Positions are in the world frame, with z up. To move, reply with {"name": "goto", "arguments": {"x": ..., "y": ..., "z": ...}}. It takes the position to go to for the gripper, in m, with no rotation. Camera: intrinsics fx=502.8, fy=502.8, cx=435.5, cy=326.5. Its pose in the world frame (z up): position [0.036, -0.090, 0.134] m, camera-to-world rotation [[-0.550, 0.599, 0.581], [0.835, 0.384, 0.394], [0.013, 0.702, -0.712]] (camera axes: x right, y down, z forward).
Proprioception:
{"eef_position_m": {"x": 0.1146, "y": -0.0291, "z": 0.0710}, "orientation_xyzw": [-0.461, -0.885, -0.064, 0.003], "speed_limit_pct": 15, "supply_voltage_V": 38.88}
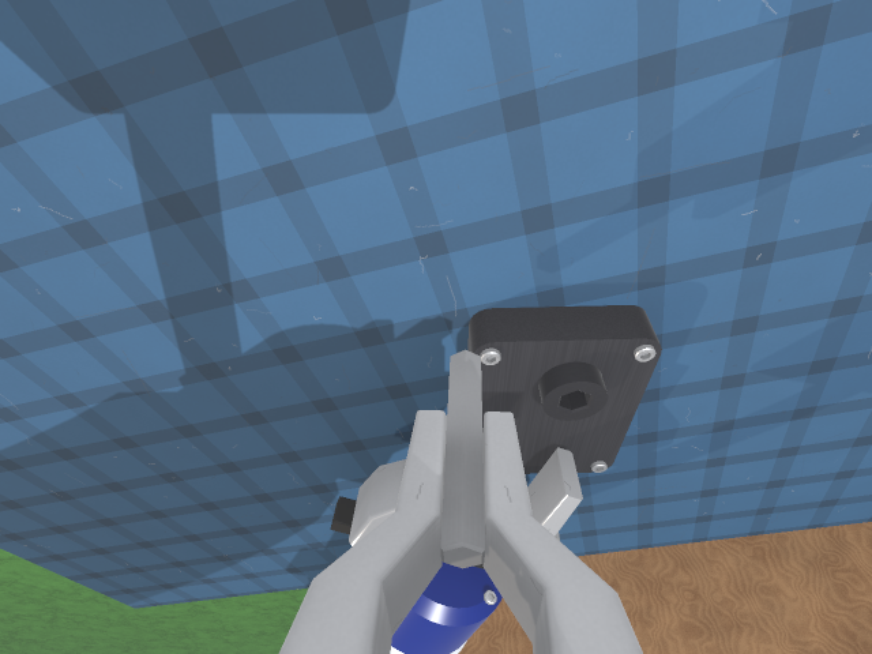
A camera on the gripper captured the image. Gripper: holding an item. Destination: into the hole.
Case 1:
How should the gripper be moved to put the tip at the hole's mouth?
{"name": "goto", "arguments": {"x": 0.1133, "y": 0.0114, "z": 0.0693}}

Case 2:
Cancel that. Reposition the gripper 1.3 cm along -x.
{"name": "goto", "arguments": {"x": 0.1016, "y": -0.0291, "z": 0.0710}}
